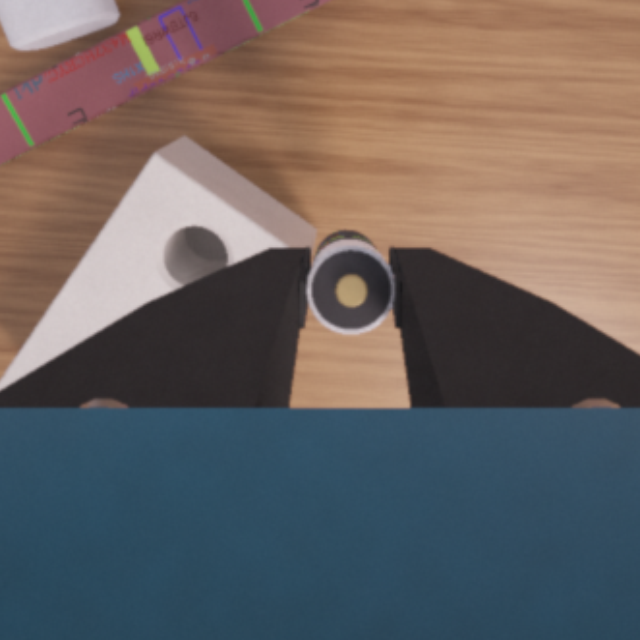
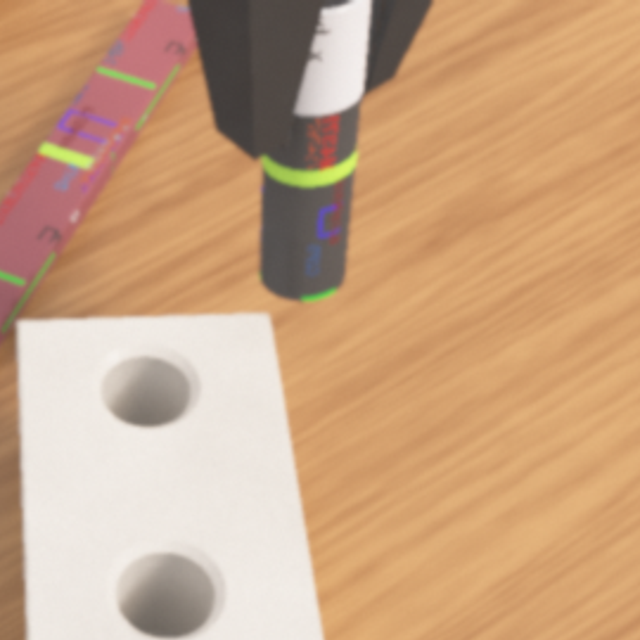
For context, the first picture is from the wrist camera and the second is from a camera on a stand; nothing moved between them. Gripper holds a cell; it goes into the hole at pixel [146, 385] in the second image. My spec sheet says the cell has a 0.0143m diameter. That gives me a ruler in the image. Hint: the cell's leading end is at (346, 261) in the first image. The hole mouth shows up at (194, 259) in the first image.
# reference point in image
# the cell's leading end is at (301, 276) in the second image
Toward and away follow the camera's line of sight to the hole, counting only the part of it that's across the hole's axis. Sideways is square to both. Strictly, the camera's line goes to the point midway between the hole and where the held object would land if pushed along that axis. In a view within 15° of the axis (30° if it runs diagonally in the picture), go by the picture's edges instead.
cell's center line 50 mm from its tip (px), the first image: (351, 290)
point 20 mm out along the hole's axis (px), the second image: (153, 299)
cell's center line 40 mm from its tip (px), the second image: (315, 52)
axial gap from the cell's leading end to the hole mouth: 2.4 mm
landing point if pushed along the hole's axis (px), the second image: (299, 286)
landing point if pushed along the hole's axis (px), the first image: (346, 258)
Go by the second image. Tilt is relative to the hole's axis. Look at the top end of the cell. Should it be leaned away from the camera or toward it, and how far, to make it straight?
Toward the camera, 8 degrees
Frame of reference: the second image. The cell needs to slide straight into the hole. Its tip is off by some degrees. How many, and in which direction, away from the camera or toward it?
8 degrees, toward the camera.
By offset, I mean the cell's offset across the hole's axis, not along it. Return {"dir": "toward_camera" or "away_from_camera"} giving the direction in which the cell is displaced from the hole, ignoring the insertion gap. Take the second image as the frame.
{"dir": "away_from_camera"}
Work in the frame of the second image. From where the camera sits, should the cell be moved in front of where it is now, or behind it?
in front
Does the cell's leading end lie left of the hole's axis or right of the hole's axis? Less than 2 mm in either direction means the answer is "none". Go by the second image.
right
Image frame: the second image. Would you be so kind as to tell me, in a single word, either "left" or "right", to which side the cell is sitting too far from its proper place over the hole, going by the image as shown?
right
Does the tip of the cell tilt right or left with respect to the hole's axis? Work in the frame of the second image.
right
